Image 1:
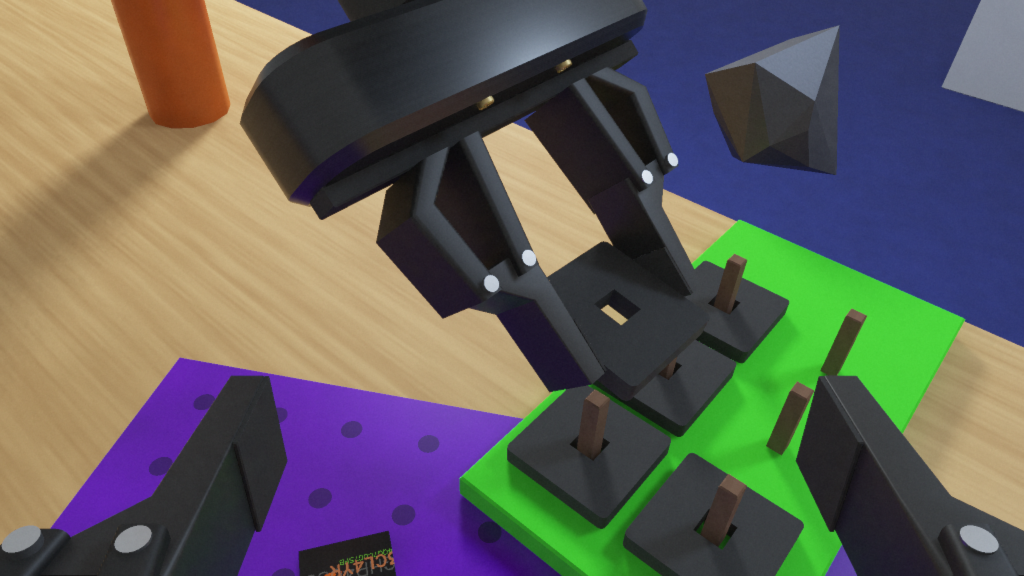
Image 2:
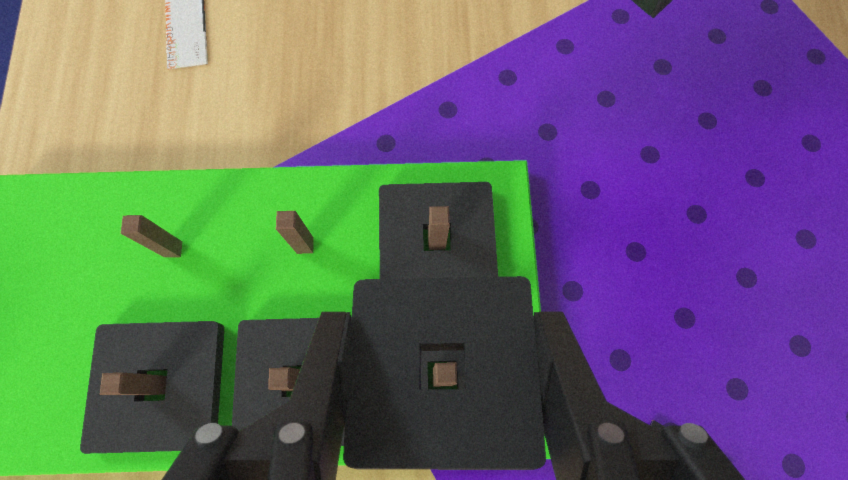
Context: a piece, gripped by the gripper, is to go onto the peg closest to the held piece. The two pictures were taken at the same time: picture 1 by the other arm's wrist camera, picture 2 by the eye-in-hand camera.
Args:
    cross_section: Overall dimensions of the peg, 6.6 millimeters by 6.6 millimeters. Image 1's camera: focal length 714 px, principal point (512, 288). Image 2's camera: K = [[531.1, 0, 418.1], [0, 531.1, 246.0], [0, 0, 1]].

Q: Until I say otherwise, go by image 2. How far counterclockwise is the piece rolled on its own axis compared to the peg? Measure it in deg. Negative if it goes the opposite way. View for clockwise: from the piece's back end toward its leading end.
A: -2
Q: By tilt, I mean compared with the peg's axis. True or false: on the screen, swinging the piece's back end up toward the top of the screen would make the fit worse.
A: True
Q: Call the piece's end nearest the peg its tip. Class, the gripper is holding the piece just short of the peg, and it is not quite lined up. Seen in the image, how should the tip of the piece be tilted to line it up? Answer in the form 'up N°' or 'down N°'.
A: up 9°
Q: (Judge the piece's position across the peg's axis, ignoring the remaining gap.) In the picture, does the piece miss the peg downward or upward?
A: It misses downward in the picture.
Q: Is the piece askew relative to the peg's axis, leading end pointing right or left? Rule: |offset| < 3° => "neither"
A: right
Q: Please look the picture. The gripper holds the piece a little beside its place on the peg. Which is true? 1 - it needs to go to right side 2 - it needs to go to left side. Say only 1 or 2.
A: 1
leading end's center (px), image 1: (610, 322)
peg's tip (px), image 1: (597, 398)
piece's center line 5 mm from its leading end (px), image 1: (615, 311)
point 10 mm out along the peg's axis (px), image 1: (600, 379)
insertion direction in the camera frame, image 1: [-0.03, 0.75, 0.66]
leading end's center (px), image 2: (443, 372)
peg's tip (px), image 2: (446, 373)
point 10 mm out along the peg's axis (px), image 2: (448, 371)
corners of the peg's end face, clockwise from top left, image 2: (437, 364), (454, 364), (455, 382), (438, 382)
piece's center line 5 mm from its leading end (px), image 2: (442, 368)
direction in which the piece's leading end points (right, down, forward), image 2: [0.07, 0.42, 0.90]
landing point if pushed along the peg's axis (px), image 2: (438, 377)
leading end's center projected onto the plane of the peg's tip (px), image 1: (599, 392)
